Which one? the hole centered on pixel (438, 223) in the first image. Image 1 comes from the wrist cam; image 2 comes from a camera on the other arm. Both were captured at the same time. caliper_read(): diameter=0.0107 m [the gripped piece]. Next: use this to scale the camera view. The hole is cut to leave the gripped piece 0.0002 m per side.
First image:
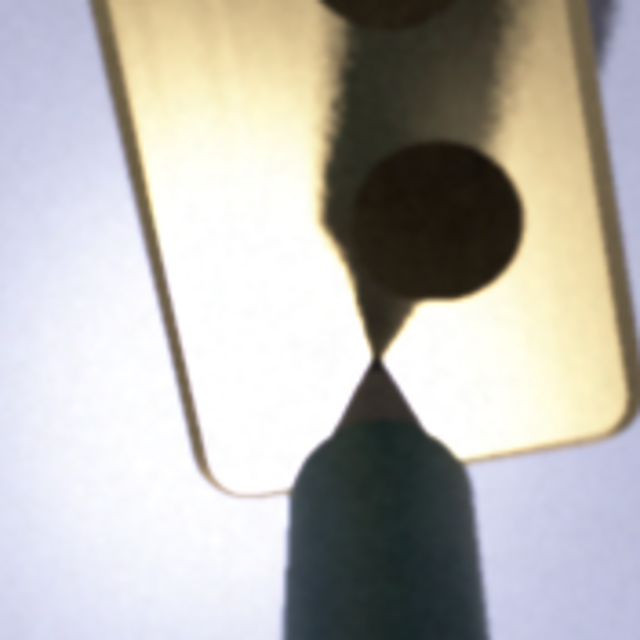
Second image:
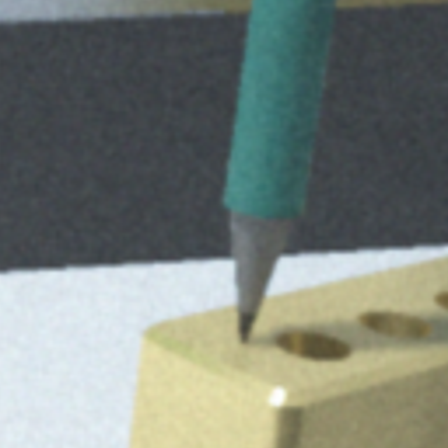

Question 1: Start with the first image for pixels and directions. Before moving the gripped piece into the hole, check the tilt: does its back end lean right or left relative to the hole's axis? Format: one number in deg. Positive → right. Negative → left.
0
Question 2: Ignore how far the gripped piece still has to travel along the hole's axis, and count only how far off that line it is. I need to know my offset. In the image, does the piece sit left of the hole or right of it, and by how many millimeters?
Left of it, 4.6 mm
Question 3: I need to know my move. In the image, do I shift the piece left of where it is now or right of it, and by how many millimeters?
Right of it, 4.6 mm
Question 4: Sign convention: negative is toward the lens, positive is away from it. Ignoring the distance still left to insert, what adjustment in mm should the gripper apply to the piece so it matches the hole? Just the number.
-9.2
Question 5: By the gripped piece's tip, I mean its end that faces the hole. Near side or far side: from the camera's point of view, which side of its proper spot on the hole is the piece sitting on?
Far side
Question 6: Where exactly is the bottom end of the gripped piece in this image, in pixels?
(376, 361)
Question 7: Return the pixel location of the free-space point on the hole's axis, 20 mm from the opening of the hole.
(451, 348)
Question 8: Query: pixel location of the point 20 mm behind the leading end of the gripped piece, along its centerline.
(381, 503)
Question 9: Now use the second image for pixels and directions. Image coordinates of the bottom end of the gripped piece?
(243, 342)
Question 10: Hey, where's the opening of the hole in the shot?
(313, 346)
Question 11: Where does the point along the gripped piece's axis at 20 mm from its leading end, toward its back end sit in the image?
(263, 207)
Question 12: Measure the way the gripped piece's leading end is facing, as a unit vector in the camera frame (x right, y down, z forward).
[-0.10, 0.93, 0.36]
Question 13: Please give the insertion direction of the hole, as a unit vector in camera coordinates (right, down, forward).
[-0.10, 0.93, 0.36]
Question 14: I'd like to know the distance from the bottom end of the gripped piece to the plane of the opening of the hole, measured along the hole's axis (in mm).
0.1
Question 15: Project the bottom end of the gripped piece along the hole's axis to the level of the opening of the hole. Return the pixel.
(243, 343)
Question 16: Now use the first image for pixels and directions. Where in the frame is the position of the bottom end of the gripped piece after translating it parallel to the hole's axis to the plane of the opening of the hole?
(376, 360)
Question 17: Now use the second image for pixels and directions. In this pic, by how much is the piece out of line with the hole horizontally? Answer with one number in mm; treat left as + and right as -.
+9.8 mm
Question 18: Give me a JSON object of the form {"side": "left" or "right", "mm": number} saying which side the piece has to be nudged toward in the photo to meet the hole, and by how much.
{"side": "right", "mm": 9.8}
